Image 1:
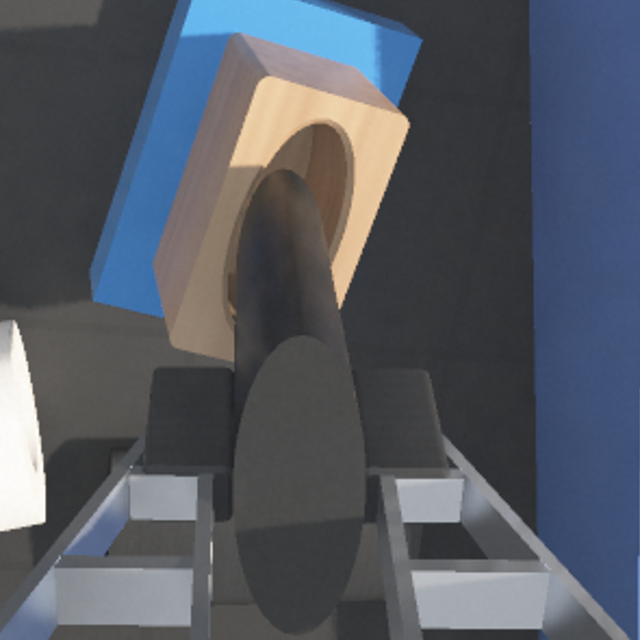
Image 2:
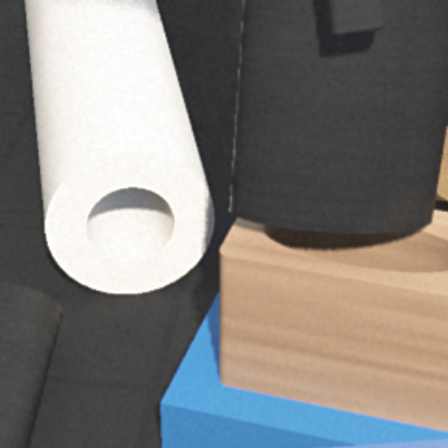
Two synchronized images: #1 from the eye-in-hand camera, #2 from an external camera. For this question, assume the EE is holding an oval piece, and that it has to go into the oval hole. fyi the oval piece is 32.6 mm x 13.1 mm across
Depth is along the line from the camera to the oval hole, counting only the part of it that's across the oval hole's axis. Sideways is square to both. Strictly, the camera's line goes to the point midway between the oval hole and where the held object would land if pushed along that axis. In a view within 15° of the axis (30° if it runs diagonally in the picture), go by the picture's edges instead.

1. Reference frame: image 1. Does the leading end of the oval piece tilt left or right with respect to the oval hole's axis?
Right

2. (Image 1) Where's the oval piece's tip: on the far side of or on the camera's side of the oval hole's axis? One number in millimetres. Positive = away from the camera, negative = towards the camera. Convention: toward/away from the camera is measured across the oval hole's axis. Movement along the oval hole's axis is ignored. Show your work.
Image 1: leading end at [281, 279], oval hole at [288, 233]
Image 2: leading end at [331, 215], oval hole at [365, 238]
Let g be the gap along the axis, d the offset away from image 1's camera, and s the offset to the right in image 1
s ≈ -3.7 mm
In image 1 it looks 5.3 mm out along the axis: 0.42 g + 0.91 d + 0.02 s = 5.3
In image 2 it looks 3.2 mm out along the axis: 0.83 g - 0.31 d - 0.46 s = 3.2
Solving: g = 3.4 mm, d = 4.3 mm
So: +4.3

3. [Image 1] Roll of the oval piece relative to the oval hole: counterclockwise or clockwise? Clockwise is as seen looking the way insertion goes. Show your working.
Across its leading end, its midline runs from [235, 278] to [327, 279]
Matched to the oval hole, that would run from [238, 265] to [324, 292]
So it's rolled about 18° counterclockwise
So: Counterclockwise

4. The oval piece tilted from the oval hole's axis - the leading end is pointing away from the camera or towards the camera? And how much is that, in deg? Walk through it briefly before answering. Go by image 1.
If it were straight, the oval piece would be seen about 27° from end-on
It's seen about 21° from end-on
Its rear end leans 27 - 21 = 6° towards the camera, so its leading end points away from the camera
So: Away, 6°

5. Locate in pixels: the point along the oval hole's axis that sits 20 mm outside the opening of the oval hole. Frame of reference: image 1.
[318, 291]

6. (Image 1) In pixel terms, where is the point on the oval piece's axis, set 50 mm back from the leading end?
[296, 452]

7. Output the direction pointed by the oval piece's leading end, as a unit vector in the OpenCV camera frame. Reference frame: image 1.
[0.00, -0.24, 0.97]

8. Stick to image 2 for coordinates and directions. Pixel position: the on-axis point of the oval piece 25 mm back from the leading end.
[348, 61]

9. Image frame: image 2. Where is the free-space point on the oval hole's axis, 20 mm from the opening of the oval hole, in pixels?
[375, 127]

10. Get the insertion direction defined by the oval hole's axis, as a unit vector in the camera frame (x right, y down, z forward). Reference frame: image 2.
[0.00, 0.77, 0.64]

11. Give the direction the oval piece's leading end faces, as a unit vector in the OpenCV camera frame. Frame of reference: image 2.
[-0.05, 0.86, 0.51]

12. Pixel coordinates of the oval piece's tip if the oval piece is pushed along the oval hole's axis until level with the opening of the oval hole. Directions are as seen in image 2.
[330, 233]

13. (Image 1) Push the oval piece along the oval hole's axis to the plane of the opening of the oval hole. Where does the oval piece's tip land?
[277, 269]
